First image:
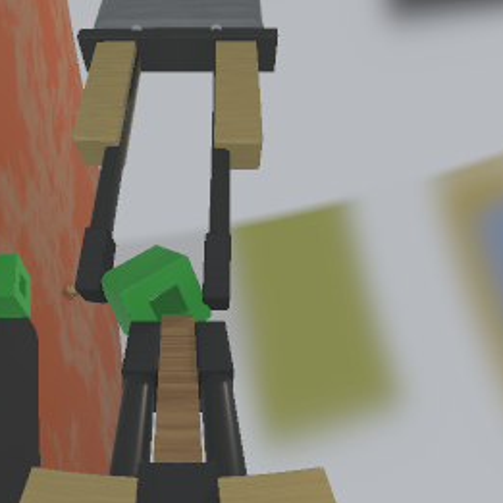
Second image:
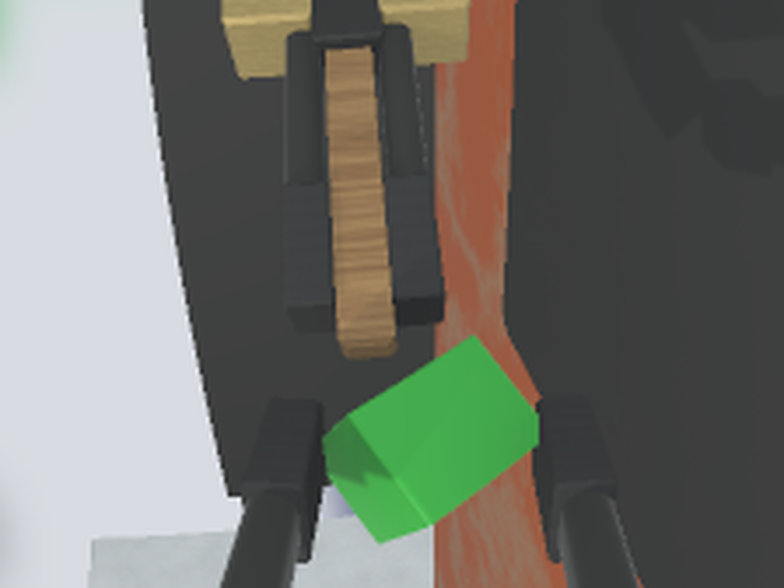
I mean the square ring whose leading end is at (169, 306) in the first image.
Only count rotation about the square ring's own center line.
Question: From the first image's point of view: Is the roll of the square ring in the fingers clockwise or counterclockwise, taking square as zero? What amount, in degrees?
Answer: counterclockwise, 24.6 deg
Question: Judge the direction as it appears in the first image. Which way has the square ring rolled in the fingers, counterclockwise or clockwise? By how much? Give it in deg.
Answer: counterclockwise, 24.6 deg
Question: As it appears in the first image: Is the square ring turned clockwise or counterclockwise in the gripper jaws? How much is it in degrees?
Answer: counterclockwise, 24.6 deg
